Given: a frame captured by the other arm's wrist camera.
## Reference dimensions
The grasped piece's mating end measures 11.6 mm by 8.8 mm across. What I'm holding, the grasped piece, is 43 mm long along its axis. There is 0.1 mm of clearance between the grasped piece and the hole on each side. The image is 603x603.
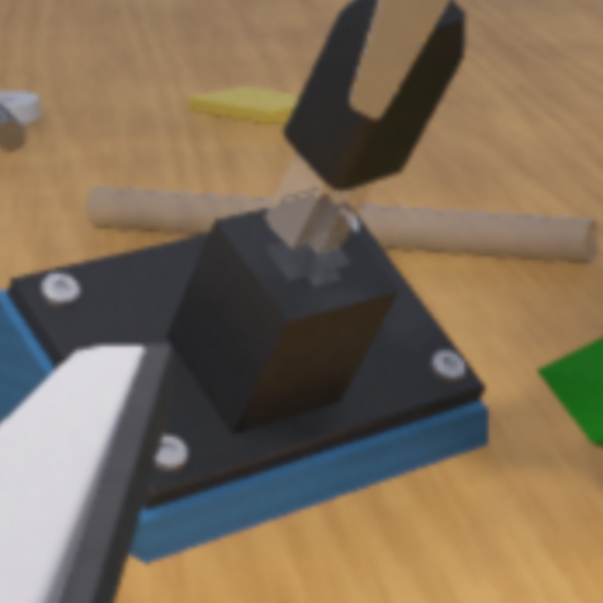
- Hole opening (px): (308, 255)
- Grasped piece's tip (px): (305, 225)
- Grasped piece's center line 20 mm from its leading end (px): (355, 127)
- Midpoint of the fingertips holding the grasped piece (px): (395, 53)
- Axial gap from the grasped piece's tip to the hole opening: 6.8 mm
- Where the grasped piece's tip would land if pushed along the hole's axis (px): (291, 256)
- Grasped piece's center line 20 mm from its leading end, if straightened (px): (351, 128)
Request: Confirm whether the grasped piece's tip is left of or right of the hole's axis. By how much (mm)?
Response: Left, 2.2 mm
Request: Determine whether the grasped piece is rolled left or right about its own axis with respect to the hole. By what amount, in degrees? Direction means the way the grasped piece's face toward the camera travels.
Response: Right, 7°
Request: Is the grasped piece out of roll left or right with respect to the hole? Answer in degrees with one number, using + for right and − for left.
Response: 7
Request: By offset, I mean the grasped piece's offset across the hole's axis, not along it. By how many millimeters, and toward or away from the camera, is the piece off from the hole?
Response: 1.9 mm toward the camera.
